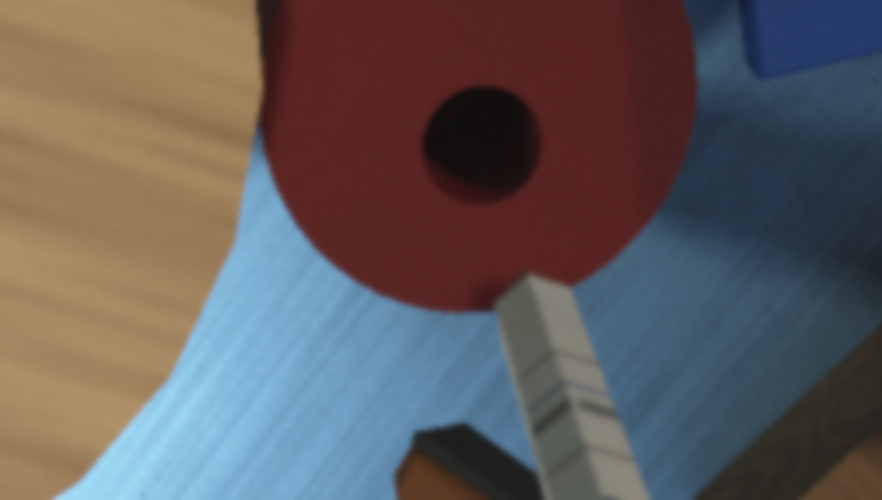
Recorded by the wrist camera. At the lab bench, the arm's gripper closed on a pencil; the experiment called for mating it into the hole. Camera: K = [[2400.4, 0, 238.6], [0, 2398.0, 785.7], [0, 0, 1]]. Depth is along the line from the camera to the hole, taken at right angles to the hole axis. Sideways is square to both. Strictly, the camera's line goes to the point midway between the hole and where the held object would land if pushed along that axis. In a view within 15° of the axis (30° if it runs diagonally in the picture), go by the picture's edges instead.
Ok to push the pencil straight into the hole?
Yes. It's lined up and straight, so slide it straight in.
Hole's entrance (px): (481, 145)
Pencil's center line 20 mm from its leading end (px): (547, 353)
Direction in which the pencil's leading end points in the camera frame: [0.00, -0.50, 0.86]
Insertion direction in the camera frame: [0.00, -0.50, 0.86]
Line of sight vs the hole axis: 16.3°
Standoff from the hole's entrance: 41 mm
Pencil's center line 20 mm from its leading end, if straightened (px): (546, 353)
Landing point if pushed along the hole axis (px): (480, 145)
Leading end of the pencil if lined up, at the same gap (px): (522, 274)
